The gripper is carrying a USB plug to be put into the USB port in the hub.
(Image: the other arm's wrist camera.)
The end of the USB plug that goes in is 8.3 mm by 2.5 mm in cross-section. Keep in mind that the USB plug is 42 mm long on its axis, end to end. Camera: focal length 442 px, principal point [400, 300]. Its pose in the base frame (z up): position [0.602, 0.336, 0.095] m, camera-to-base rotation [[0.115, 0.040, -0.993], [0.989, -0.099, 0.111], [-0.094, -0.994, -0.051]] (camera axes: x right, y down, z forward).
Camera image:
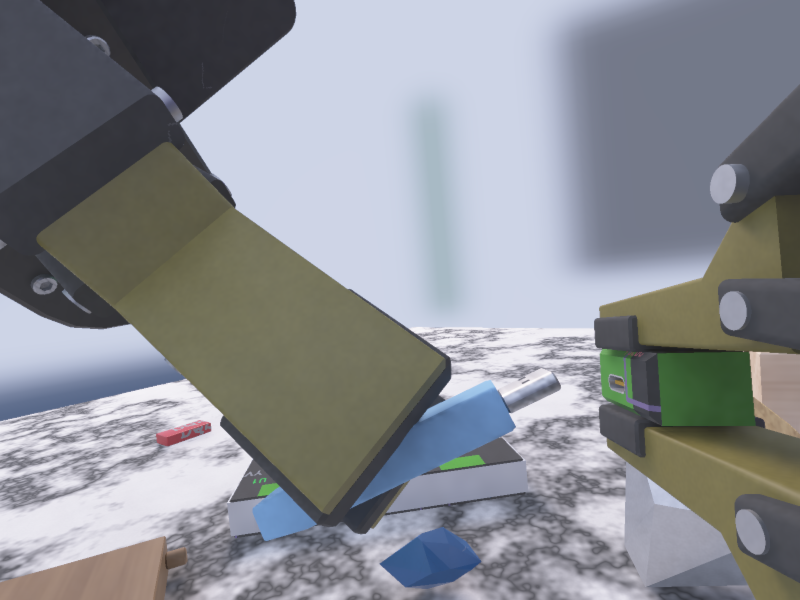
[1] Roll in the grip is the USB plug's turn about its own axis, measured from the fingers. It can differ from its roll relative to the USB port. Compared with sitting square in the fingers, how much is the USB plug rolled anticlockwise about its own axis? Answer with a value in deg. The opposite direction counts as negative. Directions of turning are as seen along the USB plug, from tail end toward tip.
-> -22
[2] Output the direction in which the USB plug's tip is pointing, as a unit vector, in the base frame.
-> [0.17, 0.91, 0.38]
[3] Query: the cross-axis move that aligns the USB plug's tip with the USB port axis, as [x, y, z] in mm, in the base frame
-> [-36.1, 7.8, -10.3]
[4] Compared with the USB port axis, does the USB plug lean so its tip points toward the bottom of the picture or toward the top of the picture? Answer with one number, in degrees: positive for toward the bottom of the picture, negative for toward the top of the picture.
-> -25
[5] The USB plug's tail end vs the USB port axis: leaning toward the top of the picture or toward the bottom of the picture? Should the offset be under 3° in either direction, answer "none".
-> Down
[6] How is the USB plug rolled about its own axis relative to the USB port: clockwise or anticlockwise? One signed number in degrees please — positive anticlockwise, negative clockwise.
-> +1
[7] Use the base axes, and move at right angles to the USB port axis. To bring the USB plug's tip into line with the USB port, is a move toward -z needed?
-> Yes
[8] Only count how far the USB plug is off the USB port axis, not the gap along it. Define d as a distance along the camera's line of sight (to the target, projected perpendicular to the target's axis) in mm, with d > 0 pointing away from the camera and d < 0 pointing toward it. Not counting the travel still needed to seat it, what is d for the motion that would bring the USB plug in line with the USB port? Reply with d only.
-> 38.3
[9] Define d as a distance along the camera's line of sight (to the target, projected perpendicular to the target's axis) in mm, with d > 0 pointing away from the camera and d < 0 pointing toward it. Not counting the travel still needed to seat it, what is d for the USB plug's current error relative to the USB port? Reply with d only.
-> -38.3
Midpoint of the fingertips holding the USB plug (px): [403, 457]
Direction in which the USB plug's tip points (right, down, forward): [0.88, -0.46, -0.09]
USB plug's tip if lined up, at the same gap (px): [513, 384]
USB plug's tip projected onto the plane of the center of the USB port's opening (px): [728, 375]
